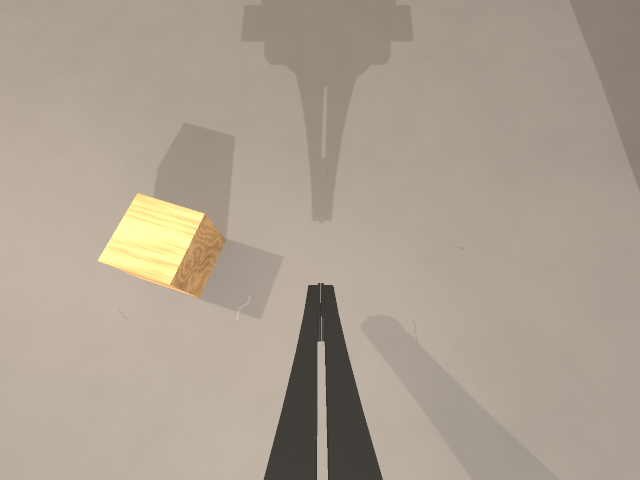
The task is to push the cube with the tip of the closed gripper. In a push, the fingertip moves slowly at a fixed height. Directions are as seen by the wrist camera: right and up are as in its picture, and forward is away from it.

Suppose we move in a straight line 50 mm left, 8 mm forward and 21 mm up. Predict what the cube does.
It slides, and turns counterclockwise by about 15° (seen from above).

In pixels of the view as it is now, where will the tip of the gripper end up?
(193, 234)

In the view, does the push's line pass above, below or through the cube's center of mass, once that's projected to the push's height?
Above it

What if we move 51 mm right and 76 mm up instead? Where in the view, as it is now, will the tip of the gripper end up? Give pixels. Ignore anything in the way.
(460, 85)
